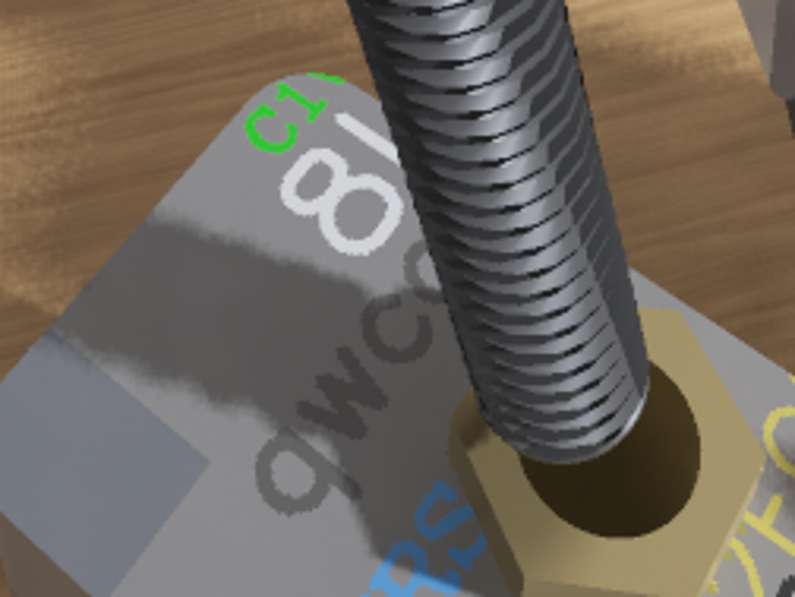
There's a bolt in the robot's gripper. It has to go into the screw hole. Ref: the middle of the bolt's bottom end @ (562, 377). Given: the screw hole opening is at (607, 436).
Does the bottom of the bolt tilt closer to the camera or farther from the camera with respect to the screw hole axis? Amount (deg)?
closer, 0.2°
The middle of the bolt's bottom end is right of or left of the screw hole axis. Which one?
left
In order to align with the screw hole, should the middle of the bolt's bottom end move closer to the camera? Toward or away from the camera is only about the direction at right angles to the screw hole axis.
yes
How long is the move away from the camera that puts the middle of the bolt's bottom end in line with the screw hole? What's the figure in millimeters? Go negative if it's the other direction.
-2.3
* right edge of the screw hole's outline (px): (700, 465)
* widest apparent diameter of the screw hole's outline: 204 px
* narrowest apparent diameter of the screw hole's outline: 177 px
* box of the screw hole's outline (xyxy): [514, 343, 700, 538]
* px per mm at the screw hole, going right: 9.4
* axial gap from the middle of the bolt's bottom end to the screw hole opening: 5.1 mm
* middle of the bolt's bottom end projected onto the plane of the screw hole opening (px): (558, 399)
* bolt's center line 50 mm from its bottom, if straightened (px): (604, 113)
